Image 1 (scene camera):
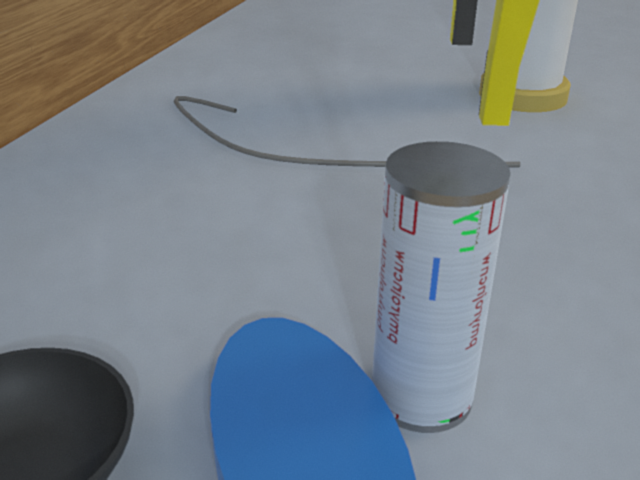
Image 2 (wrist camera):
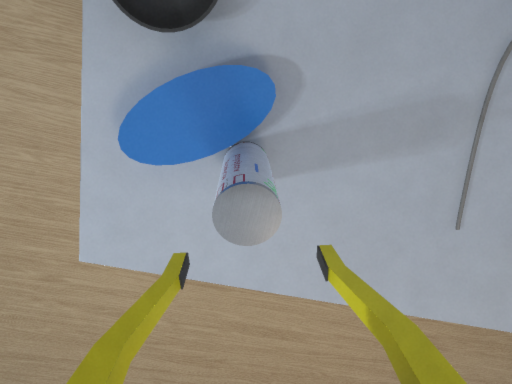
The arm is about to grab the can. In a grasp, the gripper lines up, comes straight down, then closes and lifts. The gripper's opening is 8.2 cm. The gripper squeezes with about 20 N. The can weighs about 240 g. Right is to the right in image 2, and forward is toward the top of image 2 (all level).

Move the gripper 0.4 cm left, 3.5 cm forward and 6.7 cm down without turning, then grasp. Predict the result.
It slips out as the fingers close.
